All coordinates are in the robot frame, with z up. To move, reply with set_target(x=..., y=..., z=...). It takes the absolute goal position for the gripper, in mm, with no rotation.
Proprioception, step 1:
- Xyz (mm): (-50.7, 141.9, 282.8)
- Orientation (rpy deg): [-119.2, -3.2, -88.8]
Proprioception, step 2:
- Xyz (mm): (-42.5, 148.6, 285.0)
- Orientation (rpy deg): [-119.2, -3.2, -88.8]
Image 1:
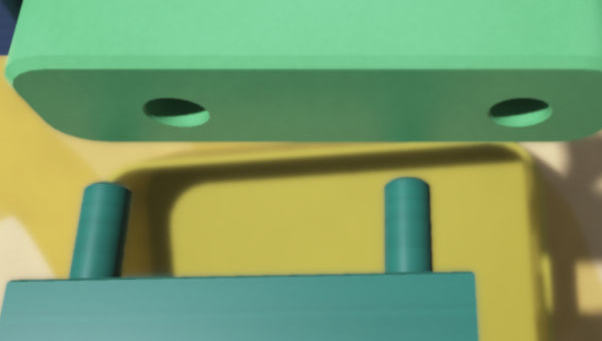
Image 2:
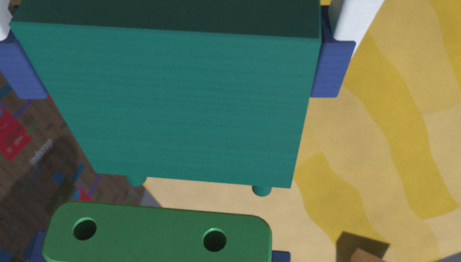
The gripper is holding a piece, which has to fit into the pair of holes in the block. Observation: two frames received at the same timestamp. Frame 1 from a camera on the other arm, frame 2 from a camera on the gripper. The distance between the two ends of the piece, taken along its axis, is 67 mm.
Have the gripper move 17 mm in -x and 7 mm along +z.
set_target(x=-59.5, y=148.6, z=292.0)
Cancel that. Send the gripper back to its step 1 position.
set_target(x=-50.7, y=141.9, z=282.8)
